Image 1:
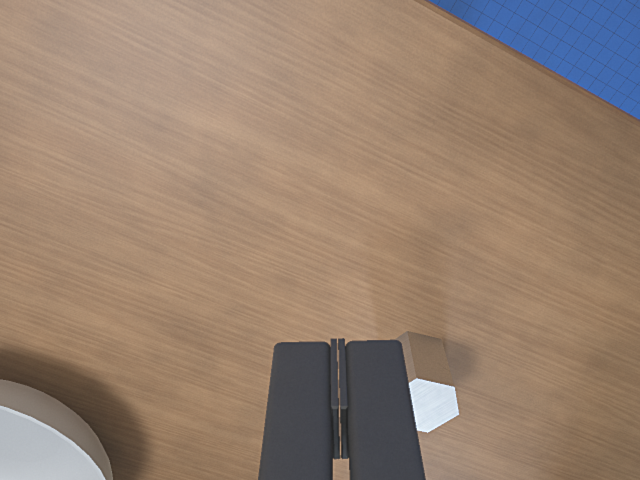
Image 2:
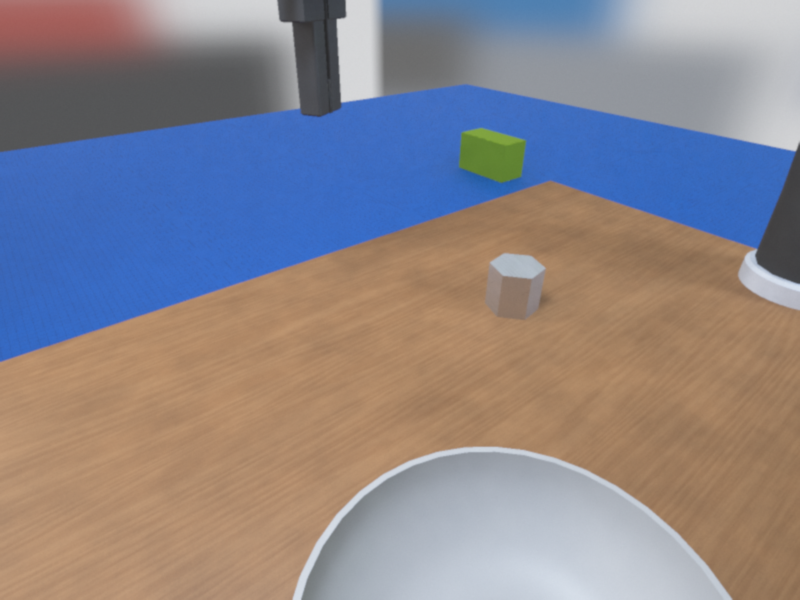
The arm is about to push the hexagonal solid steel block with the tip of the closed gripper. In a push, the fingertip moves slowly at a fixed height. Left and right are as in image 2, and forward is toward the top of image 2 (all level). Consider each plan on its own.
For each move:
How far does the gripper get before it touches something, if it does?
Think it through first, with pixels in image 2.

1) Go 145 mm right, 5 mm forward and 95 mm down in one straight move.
Path of the gripper's tip: (321, 111) to (504, 230)
Height above the table: 158 mm to 63 mm
Nothing is in the way.
Answer: All the way

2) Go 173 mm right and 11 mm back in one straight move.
Path of the gripper's tip: (321, 111) to (563, 117)
Height above the table: 158 mm to 158 mm
Nothing is in the way.
Answer: All the way

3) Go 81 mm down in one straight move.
Path of the gripper's tip: (321, 111) to (329, 215)
Height above the table: 158 mm to 77 mm
Nothing is in the way.
Answer: All the way
